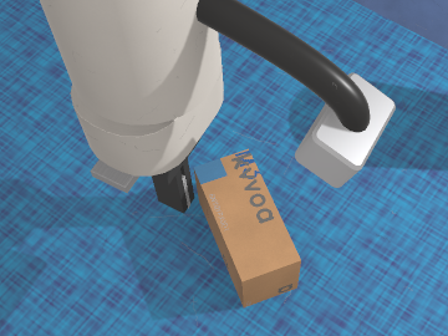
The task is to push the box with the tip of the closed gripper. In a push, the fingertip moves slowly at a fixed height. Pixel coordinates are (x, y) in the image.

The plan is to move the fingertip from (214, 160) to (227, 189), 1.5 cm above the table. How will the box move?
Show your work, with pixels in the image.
In the image, it goes mostly down.
The center of mass is at (246, 228).
The push's line passes through the center of mass.
Pushing down, through the center of mass, slides it with almost no turn.
Answer: It slides along with almost no turn.
